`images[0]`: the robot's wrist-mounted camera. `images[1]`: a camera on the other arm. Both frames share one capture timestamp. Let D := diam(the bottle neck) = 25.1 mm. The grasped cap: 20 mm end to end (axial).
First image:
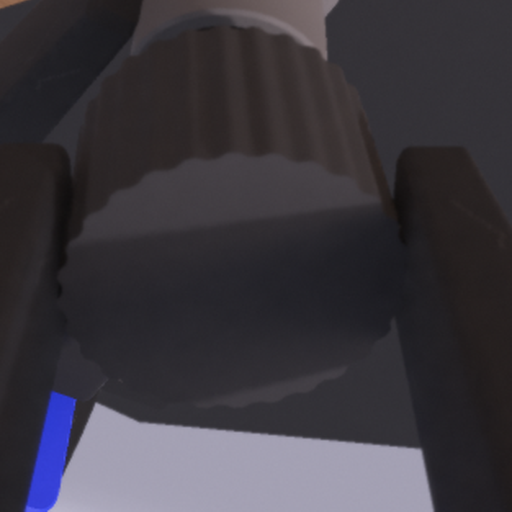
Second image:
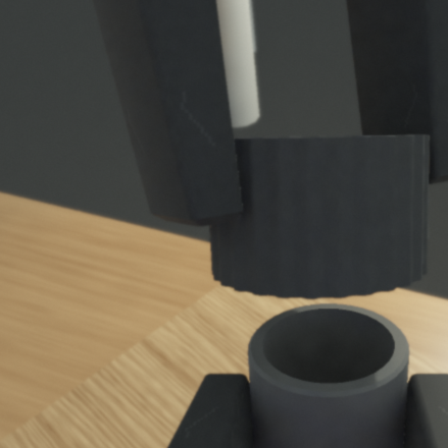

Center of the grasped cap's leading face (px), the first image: [224, 147]
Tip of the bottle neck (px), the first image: [227, 87]
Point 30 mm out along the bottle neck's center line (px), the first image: [212, 317]
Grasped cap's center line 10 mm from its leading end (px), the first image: [229, 213]
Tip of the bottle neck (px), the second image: [328, 341]
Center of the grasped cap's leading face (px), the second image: [319, 267]
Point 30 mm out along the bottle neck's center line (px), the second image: [328, 153]
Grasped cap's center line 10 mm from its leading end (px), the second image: [318, 202]
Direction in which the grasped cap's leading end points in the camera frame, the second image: [0.02, 0.99, 0.17]
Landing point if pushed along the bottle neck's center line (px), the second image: [320, 333]
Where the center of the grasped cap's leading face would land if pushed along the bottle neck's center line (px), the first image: [229, 71]
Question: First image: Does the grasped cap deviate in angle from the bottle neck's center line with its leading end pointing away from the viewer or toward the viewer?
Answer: Away
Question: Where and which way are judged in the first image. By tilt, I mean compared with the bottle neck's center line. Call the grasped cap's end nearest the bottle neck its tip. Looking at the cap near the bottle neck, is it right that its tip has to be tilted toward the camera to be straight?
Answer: Yes
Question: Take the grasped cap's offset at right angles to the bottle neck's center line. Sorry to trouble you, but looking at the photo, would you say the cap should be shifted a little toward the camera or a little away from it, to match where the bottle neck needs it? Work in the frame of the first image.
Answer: away
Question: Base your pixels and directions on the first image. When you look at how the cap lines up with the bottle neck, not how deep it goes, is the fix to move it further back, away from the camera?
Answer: Yes
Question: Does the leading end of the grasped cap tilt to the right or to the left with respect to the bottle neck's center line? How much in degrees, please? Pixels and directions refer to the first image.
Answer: 5° left
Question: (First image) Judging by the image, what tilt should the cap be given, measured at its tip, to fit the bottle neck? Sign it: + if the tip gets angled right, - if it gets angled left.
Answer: 5°
